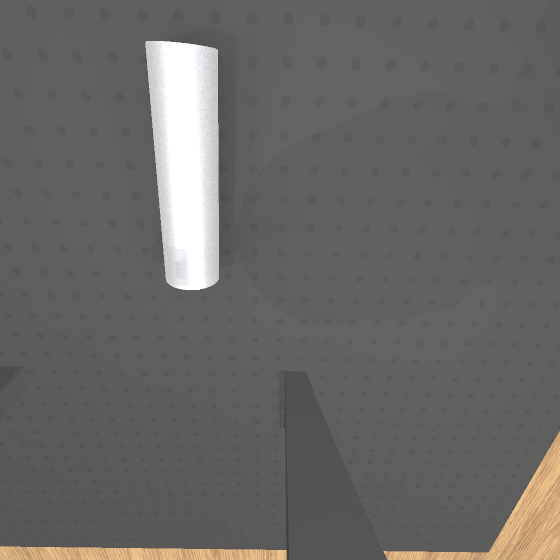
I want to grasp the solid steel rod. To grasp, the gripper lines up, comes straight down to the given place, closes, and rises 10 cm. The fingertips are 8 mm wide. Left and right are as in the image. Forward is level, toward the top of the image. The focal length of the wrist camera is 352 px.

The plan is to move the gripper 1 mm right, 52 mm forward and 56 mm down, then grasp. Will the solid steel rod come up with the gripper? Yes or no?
No

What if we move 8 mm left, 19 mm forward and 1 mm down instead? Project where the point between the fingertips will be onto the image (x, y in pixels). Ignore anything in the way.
[120, 327]
